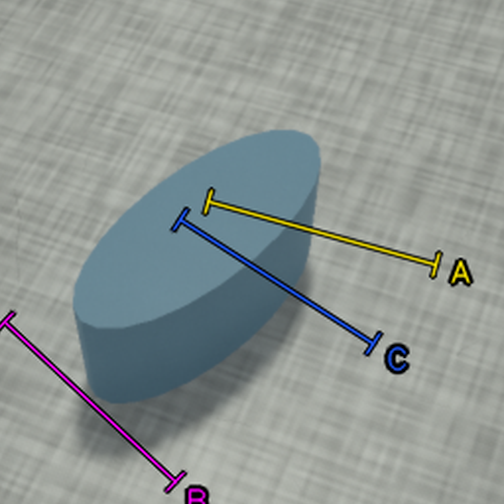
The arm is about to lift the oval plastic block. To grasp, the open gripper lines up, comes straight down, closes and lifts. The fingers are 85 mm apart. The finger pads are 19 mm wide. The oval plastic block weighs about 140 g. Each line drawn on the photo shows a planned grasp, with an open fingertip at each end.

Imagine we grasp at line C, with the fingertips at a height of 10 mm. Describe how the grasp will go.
It's held firmly, and lifts cleanly.
